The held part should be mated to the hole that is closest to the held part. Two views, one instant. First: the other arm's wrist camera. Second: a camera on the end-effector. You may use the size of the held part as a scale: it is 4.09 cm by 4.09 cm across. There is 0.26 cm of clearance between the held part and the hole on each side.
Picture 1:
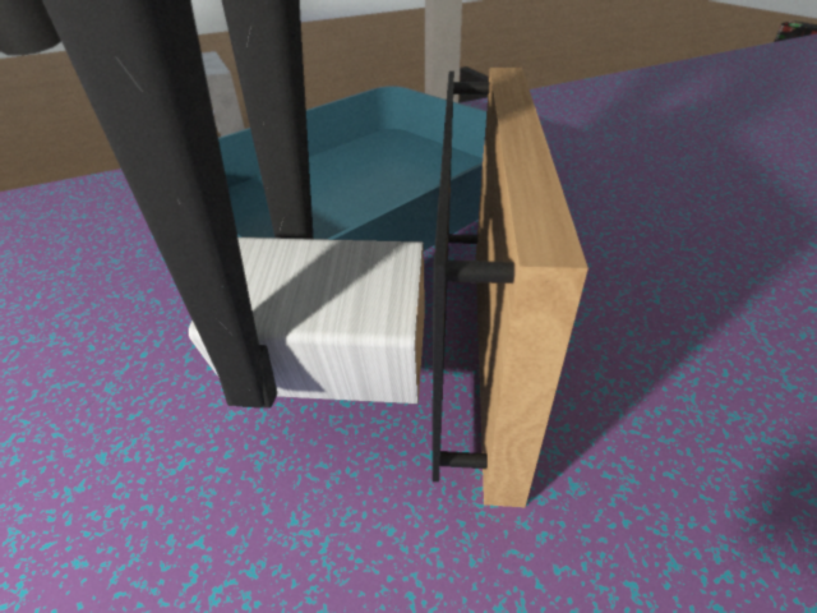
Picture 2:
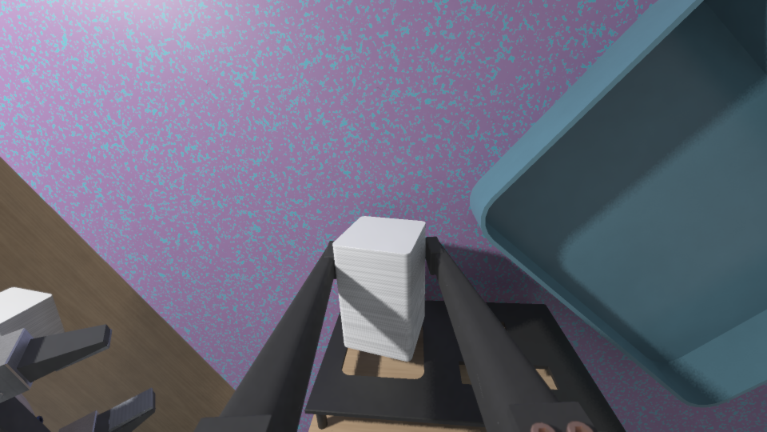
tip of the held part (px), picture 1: (420, 324)
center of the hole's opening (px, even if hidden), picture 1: (437, 311)
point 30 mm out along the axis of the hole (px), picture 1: (347, 307)
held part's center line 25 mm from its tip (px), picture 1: (347, 321)
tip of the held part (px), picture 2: (386, 329)
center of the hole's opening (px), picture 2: (385, 344)
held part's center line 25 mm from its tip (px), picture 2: (385, 295)
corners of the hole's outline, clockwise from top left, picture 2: (355, 317), (422, 319), (424, 379), (339, 374)
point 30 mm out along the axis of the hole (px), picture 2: (383, 303)
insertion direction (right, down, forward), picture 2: [0.04, 0.93, 0.36]
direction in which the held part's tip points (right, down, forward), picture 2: [0.04, 0.93, 0.37]
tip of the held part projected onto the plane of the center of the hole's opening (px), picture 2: (386, 336)
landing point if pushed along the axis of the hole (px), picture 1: (437, 325)
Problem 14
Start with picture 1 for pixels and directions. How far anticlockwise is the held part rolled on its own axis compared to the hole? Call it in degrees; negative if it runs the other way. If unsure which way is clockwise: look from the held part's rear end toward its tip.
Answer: -13
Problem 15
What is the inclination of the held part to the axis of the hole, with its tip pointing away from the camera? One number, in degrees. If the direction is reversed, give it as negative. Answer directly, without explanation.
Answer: 0
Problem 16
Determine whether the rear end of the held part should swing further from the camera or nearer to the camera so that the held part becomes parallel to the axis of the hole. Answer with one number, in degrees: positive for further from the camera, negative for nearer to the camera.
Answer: 0
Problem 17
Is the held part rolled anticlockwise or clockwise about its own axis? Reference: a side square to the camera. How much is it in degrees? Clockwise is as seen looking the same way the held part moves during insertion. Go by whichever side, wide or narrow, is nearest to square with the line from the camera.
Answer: 34° anticlockwise
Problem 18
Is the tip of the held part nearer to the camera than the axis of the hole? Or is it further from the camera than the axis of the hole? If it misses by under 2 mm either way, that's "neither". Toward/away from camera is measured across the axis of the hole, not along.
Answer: further
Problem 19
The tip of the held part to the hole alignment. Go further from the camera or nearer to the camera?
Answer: nearer
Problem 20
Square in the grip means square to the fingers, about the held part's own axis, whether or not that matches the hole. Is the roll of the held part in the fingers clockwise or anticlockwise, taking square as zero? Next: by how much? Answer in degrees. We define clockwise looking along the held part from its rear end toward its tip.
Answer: 20° clockwise
